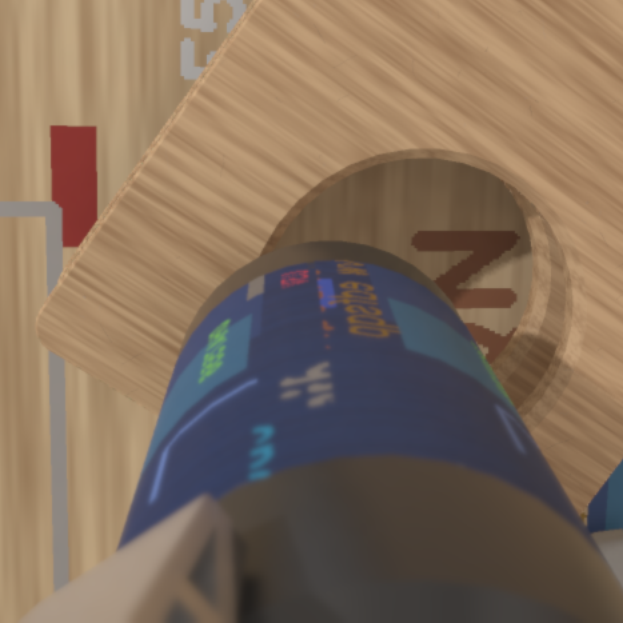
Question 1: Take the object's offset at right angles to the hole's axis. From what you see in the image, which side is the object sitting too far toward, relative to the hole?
The left

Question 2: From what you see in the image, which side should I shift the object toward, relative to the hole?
The right

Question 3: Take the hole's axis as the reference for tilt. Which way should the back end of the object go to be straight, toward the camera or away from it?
Away from the camera, by 3°.

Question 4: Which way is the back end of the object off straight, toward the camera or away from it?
Toward the camera, by 3°.

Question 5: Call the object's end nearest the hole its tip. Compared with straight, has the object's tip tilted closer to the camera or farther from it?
Farther from the camera.
